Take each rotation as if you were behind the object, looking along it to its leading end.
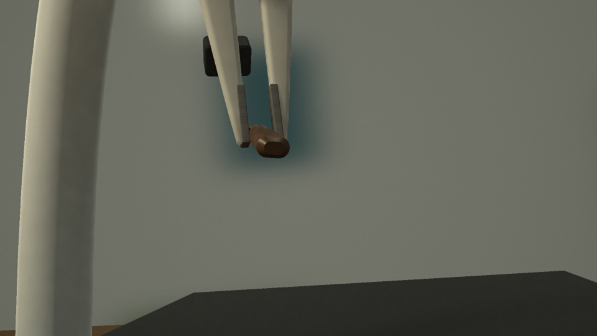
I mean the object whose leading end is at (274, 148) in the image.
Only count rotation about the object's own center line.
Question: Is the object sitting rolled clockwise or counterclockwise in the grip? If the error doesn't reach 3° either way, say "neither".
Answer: Counterclockwise
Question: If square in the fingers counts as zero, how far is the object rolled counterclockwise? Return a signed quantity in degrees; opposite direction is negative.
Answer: 6
